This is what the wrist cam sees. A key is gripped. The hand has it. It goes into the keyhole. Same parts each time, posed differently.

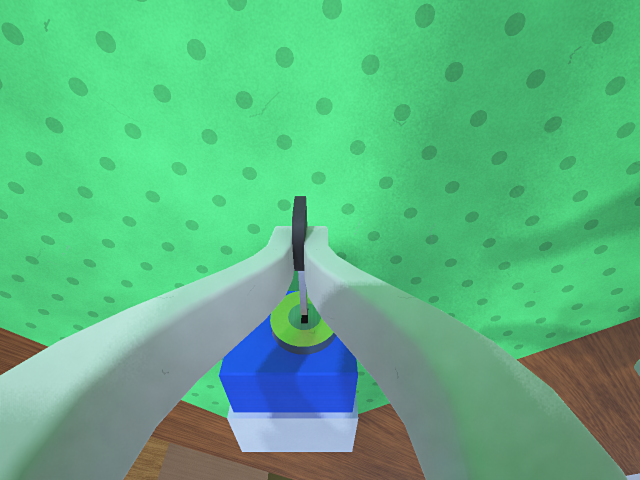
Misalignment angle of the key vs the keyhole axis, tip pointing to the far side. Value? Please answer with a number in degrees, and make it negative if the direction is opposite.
0
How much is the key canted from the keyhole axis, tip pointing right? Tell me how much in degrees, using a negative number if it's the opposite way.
0
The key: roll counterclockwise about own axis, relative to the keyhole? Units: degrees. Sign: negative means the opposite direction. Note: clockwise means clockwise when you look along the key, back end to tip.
0
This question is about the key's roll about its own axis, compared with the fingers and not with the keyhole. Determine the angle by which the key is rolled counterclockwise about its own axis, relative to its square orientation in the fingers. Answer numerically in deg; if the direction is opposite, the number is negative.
0
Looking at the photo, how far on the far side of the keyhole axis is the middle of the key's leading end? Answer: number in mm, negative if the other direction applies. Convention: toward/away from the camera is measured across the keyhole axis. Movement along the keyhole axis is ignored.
0
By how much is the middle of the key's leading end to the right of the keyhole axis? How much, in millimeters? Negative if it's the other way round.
0
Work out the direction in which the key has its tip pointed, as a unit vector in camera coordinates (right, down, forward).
[0.00, 0.78, 0.62]

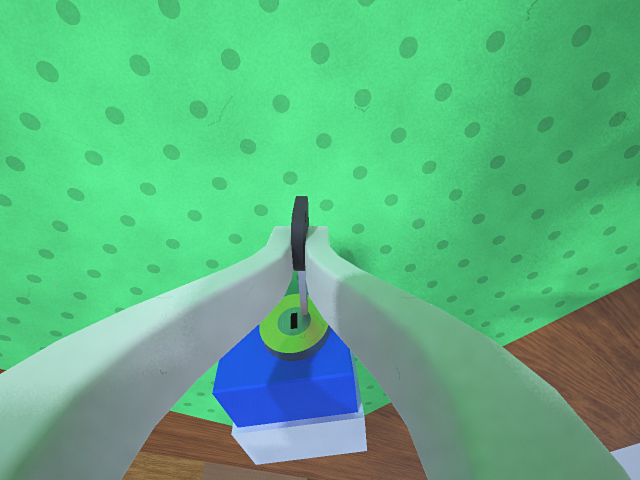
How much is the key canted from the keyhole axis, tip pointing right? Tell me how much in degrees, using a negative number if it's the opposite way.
-7
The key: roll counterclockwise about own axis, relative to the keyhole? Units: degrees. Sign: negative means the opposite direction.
-7
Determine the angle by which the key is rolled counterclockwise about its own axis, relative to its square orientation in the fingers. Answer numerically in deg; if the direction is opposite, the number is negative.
-3
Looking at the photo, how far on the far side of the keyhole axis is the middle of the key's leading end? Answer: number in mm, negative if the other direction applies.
2
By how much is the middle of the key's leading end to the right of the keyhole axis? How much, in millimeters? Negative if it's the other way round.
5
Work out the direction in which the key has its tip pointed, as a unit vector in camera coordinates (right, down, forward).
[0.00, 0.78, 0.62]

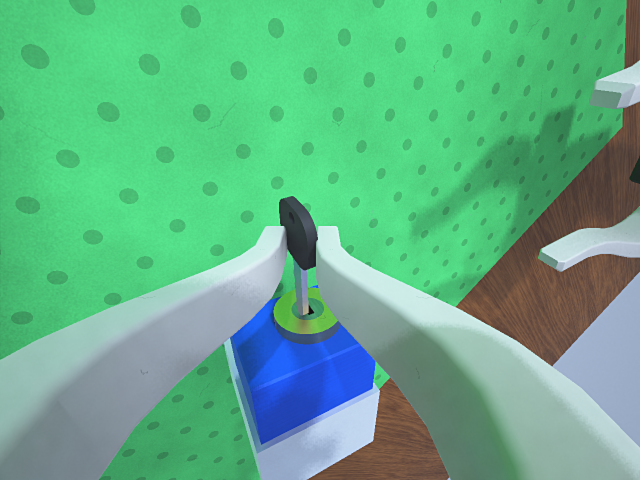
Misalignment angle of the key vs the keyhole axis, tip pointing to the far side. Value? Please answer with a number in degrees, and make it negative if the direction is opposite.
9
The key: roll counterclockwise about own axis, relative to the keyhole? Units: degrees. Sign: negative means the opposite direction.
2
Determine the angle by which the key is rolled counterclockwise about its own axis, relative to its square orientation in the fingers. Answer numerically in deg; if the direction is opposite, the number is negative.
29
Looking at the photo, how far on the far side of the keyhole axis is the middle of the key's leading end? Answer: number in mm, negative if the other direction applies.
-3
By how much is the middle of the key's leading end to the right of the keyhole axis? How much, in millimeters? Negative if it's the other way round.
-2
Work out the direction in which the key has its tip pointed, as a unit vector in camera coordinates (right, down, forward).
[0.00, 0.78, 0.62]

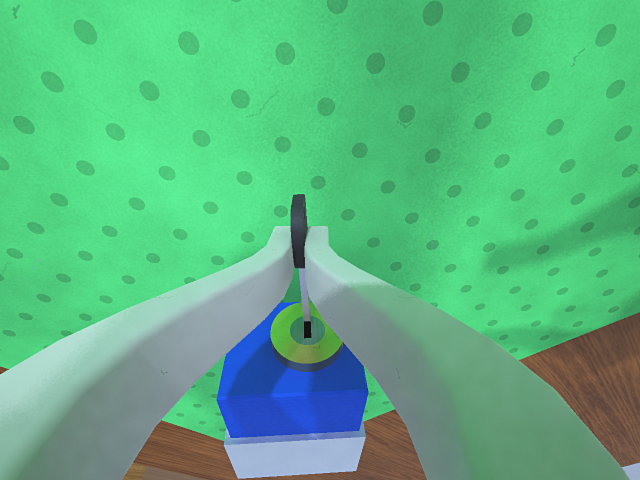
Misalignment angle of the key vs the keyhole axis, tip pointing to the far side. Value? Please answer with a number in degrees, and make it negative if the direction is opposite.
-6
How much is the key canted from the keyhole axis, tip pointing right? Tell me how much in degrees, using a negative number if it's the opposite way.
3
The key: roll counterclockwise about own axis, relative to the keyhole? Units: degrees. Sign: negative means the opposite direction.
-3
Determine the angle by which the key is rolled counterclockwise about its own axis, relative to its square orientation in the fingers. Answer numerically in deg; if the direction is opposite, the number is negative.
0
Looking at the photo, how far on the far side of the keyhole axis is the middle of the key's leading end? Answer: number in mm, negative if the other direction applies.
4
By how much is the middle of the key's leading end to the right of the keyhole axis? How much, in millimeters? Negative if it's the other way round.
0
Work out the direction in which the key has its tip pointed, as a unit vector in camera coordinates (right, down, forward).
[0.04, 0.85, 0.53]

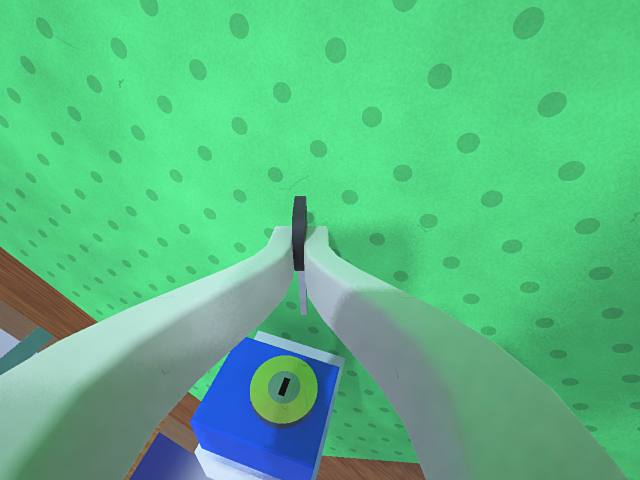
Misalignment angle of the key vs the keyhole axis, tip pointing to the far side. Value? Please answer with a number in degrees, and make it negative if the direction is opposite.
-1
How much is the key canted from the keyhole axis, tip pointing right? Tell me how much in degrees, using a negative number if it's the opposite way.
5
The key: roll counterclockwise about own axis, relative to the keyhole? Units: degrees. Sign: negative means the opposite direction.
16
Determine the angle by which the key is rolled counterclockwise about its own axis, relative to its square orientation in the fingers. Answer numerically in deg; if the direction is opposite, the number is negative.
0
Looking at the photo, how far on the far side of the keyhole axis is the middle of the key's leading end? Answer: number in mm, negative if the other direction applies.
17
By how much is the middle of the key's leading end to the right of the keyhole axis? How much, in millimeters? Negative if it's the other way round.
6
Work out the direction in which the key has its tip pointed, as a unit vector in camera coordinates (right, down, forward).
[0.00, 0.78, 0.62]

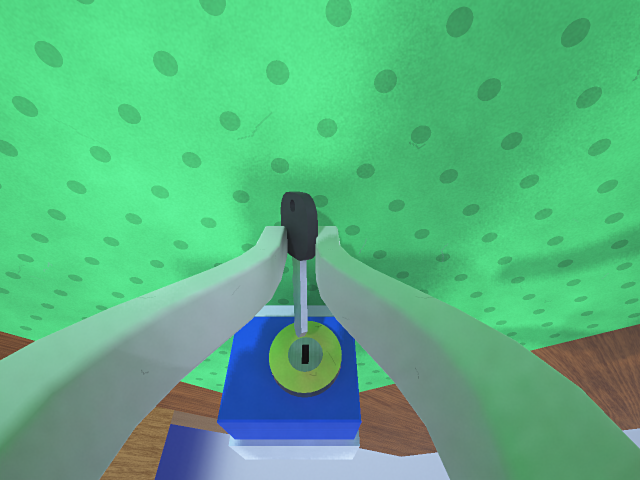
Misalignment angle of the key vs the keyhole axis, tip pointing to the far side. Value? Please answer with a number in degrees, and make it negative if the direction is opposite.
-34
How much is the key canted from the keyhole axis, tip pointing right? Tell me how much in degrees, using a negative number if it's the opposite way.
-4
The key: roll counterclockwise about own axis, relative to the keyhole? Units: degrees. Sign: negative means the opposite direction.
28
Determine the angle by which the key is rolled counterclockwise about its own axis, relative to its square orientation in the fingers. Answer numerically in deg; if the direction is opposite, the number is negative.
28
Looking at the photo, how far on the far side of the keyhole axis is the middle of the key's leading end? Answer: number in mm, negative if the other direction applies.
2
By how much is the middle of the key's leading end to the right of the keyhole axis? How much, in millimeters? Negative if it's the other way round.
-1
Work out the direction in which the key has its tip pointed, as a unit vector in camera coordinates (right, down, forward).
[0.00, 0.97, 0.24]

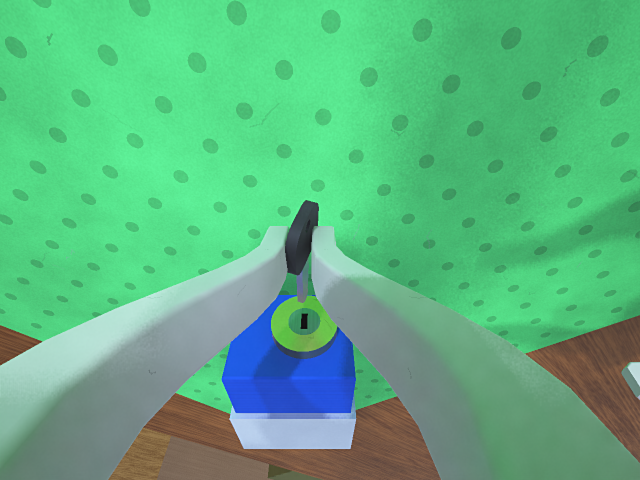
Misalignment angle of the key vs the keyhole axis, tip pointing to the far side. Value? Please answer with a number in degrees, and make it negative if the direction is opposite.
11
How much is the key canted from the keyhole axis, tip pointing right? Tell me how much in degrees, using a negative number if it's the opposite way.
-1
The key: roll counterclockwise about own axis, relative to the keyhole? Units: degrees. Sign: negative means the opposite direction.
-18
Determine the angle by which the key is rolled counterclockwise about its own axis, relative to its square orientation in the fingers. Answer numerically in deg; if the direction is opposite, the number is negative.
-18
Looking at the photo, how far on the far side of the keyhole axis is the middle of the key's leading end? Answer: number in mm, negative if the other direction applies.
6
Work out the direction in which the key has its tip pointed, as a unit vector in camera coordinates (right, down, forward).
[-0.04, 0.63, 0.78]

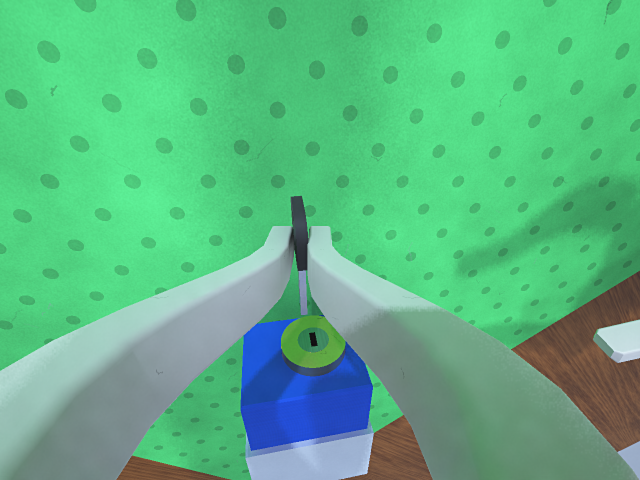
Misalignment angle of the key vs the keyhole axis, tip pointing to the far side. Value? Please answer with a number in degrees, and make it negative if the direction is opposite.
7
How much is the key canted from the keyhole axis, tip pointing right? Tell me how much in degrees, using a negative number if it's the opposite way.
0
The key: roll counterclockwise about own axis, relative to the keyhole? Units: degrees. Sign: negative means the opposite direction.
-1
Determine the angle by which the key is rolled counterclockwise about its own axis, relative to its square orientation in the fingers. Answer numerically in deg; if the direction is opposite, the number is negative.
9
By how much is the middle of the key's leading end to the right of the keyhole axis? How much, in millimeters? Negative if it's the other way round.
-3
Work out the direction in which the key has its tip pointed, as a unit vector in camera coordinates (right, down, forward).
[0.00, 0.78, 0.62]
